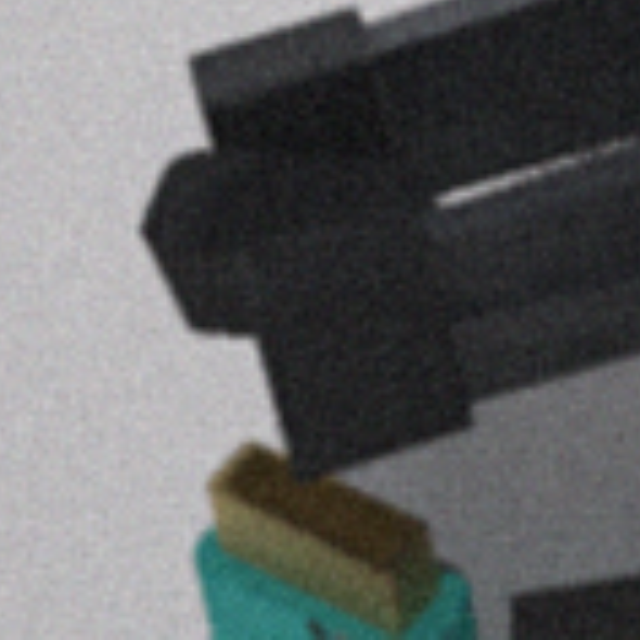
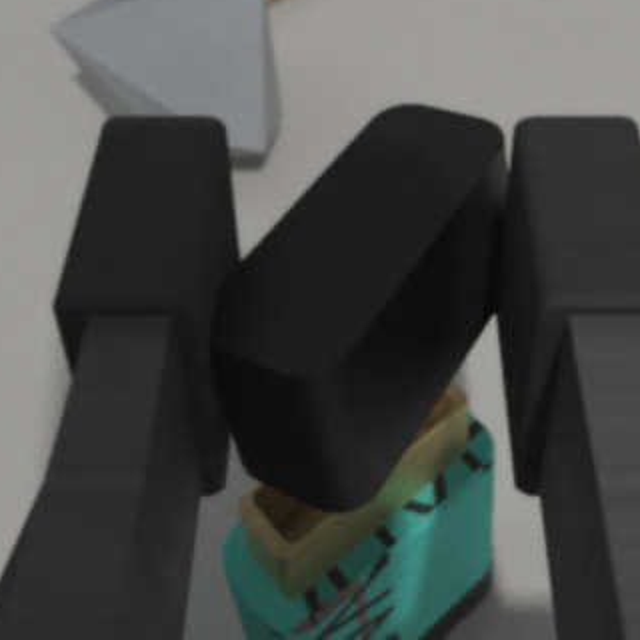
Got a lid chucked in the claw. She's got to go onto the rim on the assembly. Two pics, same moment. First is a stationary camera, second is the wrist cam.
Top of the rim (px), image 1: (317, 505)
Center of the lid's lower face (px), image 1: (325, 294)
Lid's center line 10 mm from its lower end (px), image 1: (296, 230)
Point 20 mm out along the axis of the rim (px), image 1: (287, 359)
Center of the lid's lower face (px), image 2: (389, 355)
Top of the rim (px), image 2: (356, 449)
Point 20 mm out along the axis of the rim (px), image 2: (341, 325)
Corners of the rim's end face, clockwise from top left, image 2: (232, 503), (422, 352), (472, 399), (280, 562)
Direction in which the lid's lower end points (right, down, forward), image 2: [0.15, 0.84, 0.53]
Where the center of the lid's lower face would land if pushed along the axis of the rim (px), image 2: (400, 498)
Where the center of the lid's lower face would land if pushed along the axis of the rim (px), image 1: (358, 461)
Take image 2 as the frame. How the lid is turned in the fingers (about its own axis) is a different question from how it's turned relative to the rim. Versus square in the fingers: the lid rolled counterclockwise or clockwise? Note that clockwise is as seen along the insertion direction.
Clockwise
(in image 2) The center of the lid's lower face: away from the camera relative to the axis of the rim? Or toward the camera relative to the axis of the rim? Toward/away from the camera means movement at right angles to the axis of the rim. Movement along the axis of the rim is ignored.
Toward
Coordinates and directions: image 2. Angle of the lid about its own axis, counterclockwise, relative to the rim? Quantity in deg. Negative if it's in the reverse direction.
19
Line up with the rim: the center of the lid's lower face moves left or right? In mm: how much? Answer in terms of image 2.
3.6 mm left
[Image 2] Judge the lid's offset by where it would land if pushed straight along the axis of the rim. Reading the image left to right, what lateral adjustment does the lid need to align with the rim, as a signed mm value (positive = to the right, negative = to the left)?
-3.6 mm
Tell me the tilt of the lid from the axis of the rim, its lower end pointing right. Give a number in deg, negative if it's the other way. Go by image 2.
5
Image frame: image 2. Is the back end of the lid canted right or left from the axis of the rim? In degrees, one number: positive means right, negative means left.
-5
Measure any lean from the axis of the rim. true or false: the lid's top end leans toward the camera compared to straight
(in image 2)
false
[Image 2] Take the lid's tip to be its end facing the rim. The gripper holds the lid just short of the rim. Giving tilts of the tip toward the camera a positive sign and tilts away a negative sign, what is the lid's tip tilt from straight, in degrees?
+9°
